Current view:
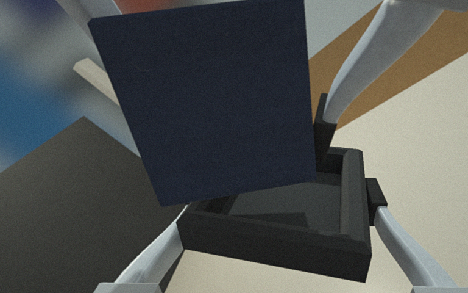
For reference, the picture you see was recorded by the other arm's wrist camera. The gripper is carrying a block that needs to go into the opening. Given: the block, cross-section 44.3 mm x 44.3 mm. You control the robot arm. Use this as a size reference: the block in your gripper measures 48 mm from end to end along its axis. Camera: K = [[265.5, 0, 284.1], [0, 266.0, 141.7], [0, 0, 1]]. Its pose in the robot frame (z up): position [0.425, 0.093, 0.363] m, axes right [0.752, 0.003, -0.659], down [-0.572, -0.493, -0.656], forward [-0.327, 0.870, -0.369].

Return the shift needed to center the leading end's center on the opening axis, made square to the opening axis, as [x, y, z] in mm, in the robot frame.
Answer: [11.3, 7.0, -9.9]
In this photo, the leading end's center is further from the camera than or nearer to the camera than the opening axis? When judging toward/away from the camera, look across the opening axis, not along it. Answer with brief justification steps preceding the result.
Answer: Leading end at (241, 158), opening at (283, 175)
Gap along the axis ≈ 12.7 mm
Pushed straight in, it lands at (244, 186)
Its miss has a component of 8.6 px nearer to the camera
Scale that way ≈ 1.56 px/mm
Offset = 8.6 / 1.56 = 5.5 mm
Answer: nearer
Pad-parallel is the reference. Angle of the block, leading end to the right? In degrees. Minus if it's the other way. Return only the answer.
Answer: +16
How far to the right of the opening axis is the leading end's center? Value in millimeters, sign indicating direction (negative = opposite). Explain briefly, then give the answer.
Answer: Leading end at (241, 158), opening at (283, 175)
Gap along the axis ≈ 12.7 mm
Pushed straight in, it lands at (244, 186)
Its miss has a component of 39.8 px to the left
Scale that way ≈ 2.54 px/mm
Offset = 39.8 / 2.54 = 15.7 mm
Answer: -15.7
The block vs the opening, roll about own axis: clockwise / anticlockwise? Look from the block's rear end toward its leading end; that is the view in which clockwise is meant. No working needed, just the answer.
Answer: anticlockwise
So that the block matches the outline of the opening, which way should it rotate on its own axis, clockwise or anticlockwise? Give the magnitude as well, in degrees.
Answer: clockwise, 20°
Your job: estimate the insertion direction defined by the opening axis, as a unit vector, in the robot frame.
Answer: [-0.66, 0.00, -0.75]
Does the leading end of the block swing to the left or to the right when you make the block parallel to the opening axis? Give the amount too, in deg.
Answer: left, 6°
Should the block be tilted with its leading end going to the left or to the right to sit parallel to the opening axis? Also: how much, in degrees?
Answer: left, 6°
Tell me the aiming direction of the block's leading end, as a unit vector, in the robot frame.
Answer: [-0.57, -0.06, -0.82]
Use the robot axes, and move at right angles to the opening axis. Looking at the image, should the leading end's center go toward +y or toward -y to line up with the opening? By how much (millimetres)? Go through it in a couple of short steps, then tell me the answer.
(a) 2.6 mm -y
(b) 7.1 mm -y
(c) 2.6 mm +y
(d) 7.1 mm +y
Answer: Move to the right ≈ 15.6 mm, along [0.75, 0.10, -0.66]
Move further from the camera ≈ 5.5 mm, along [-0.07, 1.00, 0.06]
y: 15.6 × 0.1 + 5.5 × 1.0 = 7.1 mm
Answer: d
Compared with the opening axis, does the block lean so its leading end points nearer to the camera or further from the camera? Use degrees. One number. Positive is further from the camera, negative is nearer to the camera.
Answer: -4
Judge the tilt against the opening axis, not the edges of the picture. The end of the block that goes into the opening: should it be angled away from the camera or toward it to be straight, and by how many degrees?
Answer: Away from the camera, 4°
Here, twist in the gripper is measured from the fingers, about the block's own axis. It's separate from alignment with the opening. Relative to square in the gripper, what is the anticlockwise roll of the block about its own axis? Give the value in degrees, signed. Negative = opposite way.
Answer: +19
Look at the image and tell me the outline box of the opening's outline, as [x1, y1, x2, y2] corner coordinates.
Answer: [202, 141, 343, 228]
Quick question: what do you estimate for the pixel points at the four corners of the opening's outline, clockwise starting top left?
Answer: (246, 141), (343, 151), (341, 228), (202, 207)
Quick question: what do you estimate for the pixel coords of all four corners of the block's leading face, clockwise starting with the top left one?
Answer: (192, 142), (290, 126), (313, 181), (165, 206)
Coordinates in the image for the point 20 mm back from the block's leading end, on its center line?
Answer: (230, 105)
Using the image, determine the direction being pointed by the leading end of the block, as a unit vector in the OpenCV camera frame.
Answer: [0.11, 0.89, 0.44]
